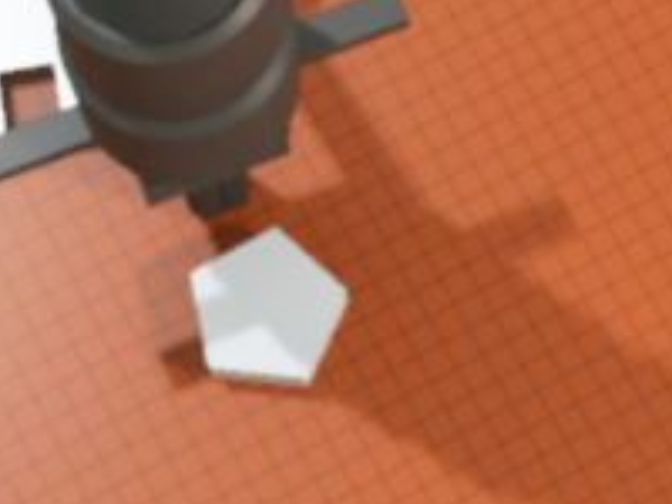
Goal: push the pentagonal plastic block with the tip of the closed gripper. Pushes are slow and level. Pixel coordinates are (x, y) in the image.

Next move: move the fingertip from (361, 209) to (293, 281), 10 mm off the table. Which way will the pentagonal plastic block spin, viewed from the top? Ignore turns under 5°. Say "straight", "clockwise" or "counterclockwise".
straight
